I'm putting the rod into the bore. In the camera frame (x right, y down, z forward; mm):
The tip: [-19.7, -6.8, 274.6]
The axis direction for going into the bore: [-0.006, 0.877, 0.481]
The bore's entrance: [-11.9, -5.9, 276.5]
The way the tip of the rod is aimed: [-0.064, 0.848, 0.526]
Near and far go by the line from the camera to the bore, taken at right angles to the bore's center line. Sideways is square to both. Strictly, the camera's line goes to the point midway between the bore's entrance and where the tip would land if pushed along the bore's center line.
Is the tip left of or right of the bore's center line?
left
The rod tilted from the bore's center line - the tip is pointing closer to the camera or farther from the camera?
farther
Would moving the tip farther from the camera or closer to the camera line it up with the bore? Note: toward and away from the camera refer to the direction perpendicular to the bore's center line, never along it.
farther
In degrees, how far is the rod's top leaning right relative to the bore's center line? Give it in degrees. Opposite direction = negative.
+3
